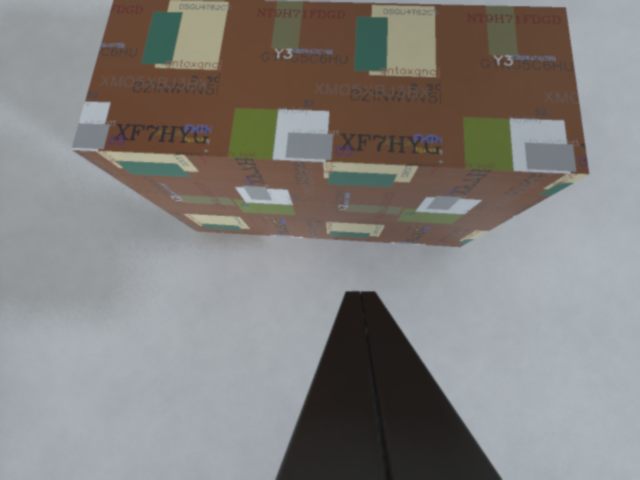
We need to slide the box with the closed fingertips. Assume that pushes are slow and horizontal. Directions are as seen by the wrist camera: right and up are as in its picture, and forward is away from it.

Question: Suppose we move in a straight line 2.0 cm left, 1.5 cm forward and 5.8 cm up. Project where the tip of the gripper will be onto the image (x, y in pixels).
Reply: (305, 143)

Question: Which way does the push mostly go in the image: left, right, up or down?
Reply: up

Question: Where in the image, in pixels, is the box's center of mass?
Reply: (328, 151)

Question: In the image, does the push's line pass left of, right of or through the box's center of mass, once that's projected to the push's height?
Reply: Left of it

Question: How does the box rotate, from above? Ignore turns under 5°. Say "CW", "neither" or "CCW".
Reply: CW

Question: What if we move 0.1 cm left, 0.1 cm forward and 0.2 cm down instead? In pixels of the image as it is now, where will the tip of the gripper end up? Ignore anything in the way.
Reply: (357, 301)

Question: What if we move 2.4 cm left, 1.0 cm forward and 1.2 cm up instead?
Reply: (294, 260)

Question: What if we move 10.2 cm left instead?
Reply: (68, 297)
